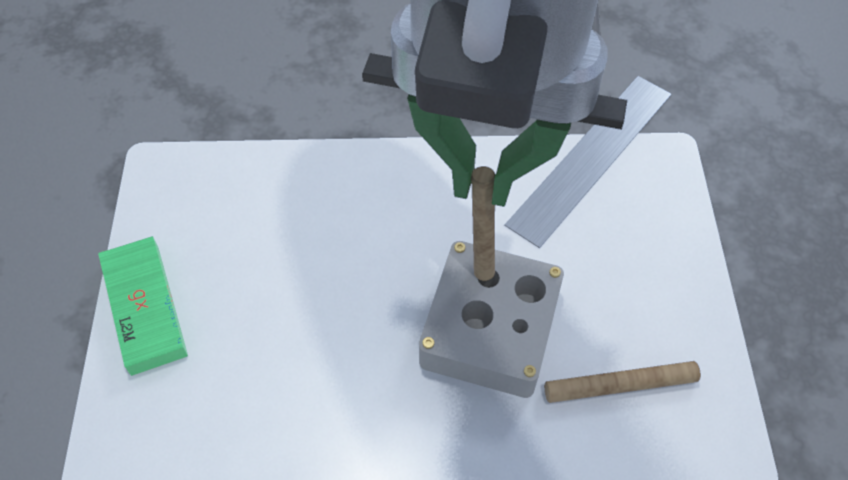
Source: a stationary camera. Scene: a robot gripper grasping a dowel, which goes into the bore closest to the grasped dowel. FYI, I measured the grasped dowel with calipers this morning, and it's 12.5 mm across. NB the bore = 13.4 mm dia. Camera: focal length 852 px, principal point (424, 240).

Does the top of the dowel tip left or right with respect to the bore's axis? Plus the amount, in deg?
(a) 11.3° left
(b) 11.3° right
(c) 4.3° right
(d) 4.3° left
d
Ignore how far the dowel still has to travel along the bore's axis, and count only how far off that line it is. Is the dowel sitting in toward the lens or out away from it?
out
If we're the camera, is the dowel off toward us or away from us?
away from us
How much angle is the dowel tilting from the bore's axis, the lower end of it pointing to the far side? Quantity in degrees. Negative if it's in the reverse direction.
-3.9
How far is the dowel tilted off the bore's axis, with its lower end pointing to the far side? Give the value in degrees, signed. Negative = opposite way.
-3.9
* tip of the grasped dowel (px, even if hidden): (484, 272)
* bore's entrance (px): (488, 277)
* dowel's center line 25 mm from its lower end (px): (484, 247)
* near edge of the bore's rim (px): (487, 287)
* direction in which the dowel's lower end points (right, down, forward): [0.06, 0.59, 0.80]
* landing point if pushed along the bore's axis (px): (484, 273)
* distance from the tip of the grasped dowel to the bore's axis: 4.2 mm
